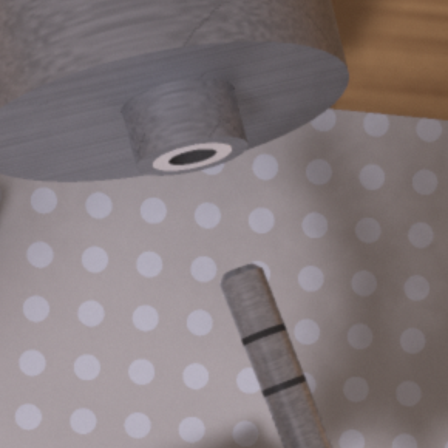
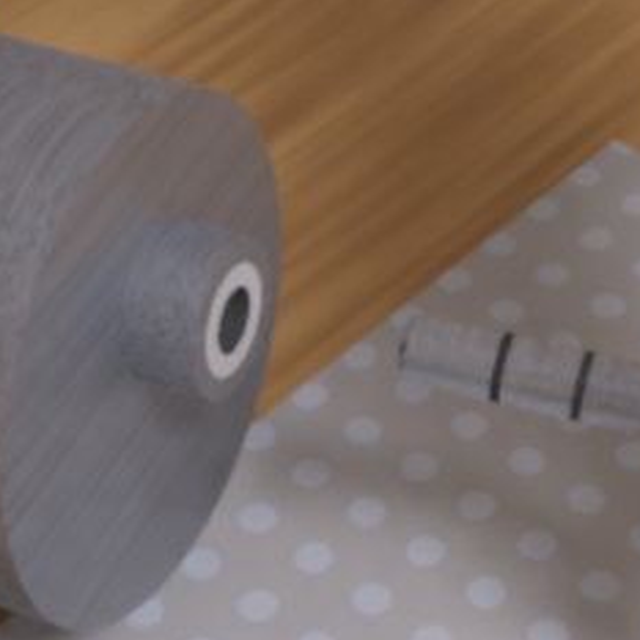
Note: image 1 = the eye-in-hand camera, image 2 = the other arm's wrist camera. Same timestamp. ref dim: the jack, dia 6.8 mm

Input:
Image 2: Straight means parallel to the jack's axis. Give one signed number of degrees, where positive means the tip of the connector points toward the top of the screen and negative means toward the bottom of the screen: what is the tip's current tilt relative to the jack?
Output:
-3
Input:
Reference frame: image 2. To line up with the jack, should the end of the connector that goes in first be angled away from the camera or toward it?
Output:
away
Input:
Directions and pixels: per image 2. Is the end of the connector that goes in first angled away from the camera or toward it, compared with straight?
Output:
toward
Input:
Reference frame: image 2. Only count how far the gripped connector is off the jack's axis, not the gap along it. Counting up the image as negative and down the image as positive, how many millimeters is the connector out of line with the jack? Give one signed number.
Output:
-2.3 mm
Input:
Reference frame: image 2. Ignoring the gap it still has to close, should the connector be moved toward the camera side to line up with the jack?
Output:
Yes
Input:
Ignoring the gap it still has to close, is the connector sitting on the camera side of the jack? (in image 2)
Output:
No
